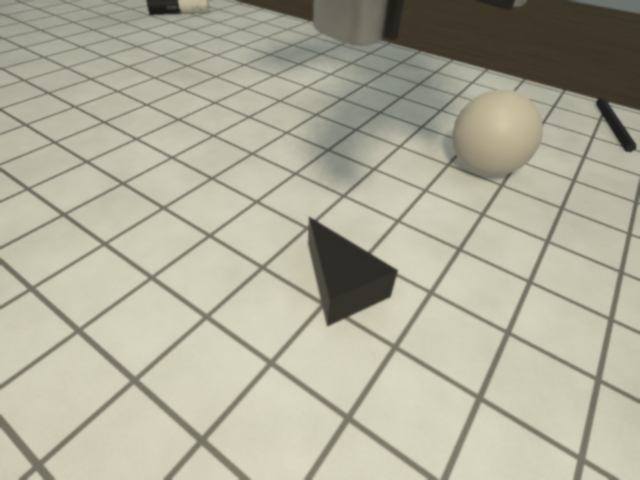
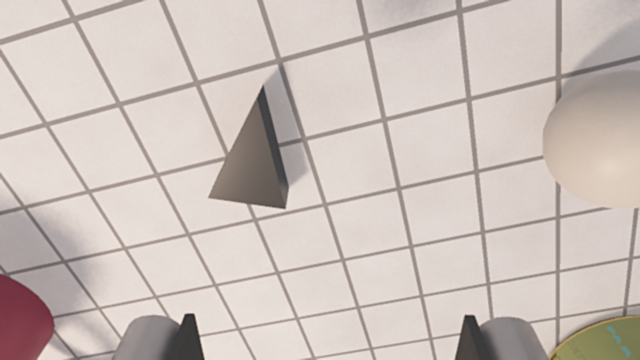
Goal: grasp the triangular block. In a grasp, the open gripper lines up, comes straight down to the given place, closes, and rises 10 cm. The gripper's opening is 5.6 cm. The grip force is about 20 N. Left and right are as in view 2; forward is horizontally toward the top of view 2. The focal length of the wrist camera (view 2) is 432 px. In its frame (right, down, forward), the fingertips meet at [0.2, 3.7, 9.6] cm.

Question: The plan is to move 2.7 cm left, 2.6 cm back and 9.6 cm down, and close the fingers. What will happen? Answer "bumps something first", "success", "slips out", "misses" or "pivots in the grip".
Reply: success

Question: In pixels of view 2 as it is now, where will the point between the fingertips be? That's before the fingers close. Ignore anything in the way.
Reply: [267, 204]

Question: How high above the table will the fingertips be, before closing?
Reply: 1.1 cm
